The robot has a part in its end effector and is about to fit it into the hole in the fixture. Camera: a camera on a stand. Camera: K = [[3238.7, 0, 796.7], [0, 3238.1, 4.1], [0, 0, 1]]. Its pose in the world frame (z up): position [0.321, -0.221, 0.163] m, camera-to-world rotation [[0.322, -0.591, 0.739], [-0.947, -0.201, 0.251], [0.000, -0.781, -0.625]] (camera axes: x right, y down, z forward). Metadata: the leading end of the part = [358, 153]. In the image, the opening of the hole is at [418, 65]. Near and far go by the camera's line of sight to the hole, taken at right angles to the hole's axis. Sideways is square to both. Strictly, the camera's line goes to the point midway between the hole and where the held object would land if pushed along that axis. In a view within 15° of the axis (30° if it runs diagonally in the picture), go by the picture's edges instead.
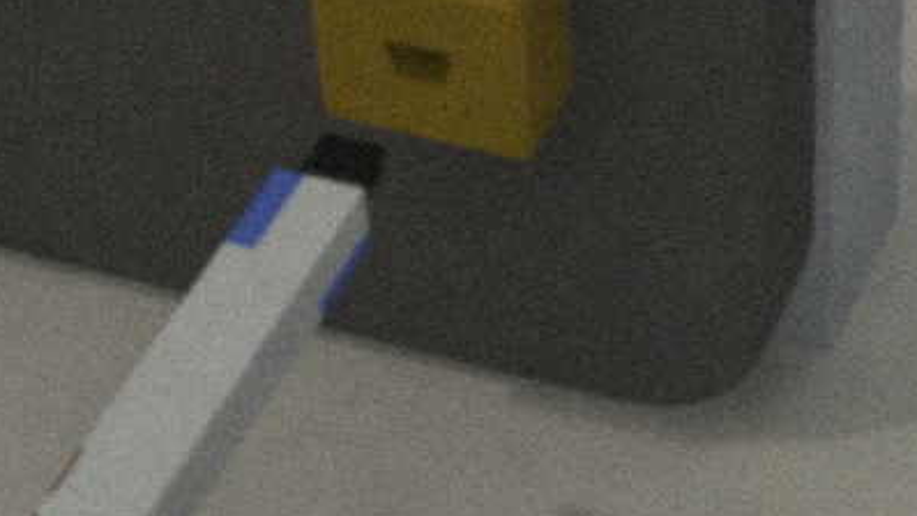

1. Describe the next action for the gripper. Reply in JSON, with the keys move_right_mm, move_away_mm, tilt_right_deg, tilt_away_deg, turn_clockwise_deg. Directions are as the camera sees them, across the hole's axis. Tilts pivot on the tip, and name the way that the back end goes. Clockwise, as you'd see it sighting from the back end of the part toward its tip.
{"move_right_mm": 0.0, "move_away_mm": 0.0, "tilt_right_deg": 0, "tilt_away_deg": 0, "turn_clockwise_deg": 0}
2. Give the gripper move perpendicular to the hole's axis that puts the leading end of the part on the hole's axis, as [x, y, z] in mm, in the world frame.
[0.0, 0.0, 0.0]
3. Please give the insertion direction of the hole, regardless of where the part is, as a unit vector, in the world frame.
[1.00, 0.00, 0.00]
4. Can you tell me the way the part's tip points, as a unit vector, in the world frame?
[1.00, 0.00, 0.00]
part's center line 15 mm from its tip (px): [246, 320]
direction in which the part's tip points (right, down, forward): [0.32, -0.59, 0.74]
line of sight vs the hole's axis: 47°
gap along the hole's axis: 8.8 mm
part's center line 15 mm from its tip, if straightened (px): [246, 320]
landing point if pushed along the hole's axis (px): [418, 65]
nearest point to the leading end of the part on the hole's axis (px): [358, 153]
